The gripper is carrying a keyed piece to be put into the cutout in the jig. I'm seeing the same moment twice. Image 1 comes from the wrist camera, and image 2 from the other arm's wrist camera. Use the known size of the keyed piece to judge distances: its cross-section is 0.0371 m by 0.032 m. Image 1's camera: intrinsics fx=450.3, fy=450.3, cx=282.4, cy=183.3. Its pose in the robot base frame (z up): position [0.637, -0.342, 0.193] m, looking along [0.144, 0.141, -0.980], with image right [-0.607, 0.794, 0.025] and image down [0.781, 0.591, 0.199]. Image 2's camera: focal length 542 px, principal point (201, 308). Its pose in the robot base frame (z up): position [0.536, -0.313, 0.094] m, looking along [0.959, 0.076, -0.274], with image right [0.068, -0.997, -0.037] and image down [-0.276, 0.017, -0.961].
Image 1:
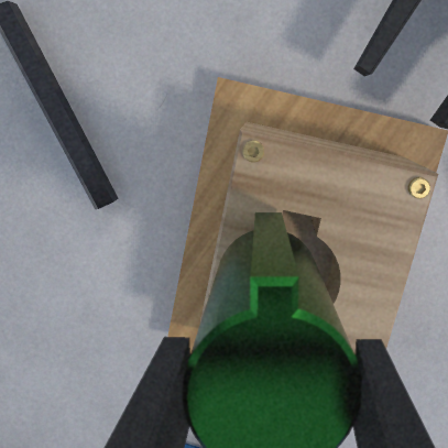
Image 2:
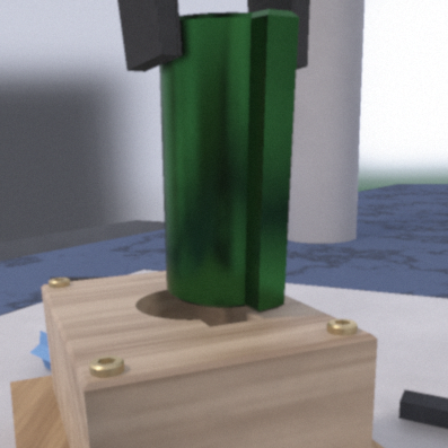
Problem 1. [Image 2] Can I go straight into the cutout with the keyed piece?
Not yet. Tilt the keyed piece's tail end 5 degrees away from the camera, pivoting on its tip. Roll it 12 degrees clockwise, as seen from its tail end. Move the keyed piece 0.7 cm left. Then push it straight in.

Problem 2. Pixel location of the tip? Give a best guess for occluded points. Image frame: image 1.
(267, 276)

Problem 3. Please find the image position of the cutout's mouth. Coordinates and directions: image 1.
(286, 280)

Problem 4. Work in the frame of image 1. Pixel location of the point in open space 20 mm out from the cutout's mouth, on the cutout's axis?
(288, 309)

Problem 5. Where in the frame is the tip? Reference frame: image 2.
(223, 289)

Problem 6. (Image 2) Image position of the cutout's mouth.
(200, 301)

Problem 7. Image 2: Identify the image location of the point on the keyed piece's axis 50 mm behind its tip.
(224, 98)

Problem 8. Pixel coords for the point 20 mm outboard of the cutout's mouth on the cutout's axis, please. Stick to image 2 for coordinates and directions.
(197, 229)

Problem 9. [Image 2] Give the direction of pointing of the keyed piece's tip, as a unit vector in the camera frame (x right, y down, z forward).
[0.01, 0.93, 0.36]

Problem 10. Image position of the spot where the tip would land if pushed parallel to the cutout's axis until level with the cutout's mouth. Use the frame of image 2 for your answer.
(223, 299)

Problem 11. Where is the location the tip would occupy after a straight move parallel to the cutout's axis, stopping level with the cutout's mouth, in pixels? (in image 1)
(267, 272)
